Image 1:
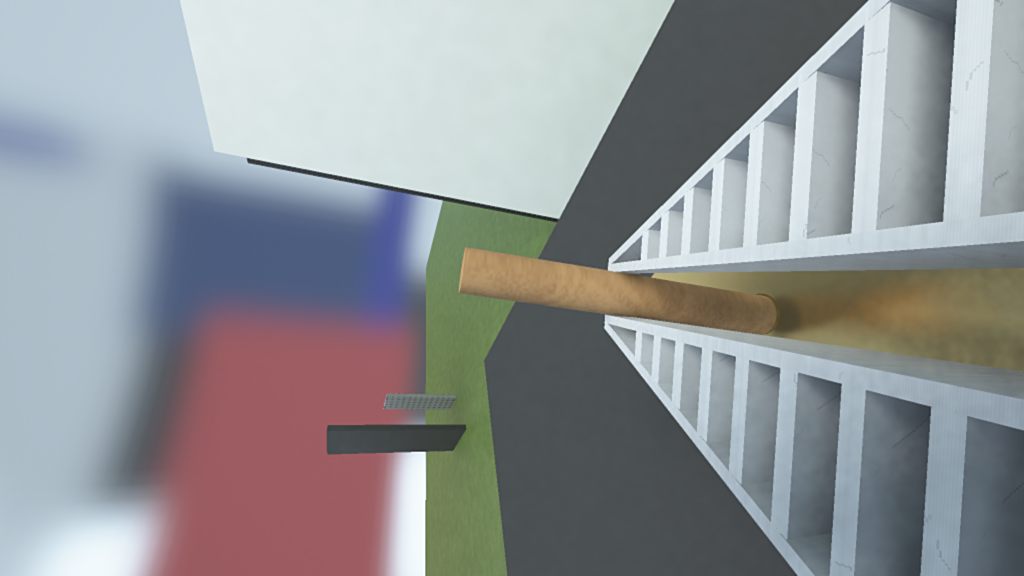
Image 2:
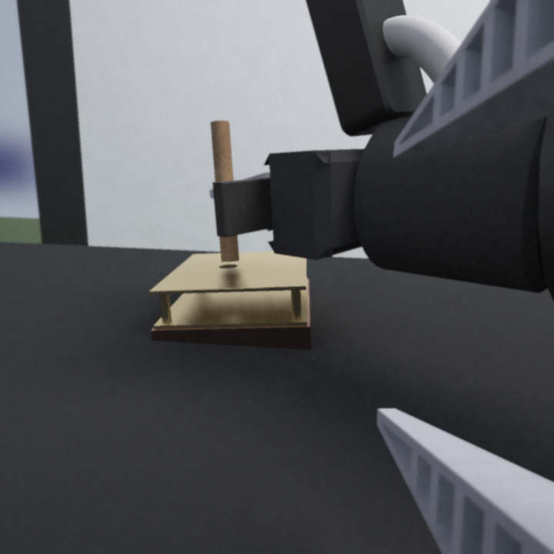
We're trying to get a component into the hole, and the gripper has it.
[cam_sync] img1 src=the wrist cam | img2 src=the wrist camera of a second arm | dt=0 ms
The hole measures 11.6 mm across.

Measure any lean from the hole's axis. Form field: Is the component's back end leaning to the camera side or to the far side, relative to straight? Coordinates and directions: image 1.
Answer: The back end leans 6° to the far side.

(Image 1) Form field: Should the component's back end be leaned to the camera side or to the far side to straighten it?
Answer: The back end should be leaned 6° to the camera side.

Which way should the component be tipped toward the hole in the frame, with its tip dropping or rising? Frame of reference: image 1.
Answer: rising

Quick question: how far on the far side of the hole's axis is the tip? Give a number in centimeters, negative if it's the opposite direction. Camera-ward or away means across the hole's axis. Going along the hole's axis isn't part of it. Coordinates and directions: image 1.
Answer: -0.29

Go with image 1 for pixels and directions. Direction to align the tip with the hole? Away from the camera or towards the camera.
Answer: away
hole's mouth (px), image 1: (760, 314)
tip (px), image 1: (759, 315)
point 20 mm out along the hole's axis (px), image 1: (701, 310)
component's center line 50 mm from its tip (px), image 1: (585, 289)
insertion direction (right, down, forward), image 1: [0.96, 0.06, 0.28]
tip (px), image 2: (230, 261)
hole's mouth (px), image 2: (228, 266)
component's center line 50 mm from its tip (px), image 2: (223, 176)
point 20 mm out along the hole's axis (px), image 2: (225, 233)
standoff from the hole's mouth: 0.37 cm
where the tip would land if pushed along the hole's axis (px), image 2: (230, 267)
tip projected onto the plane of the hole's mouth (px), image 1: (769, 316)
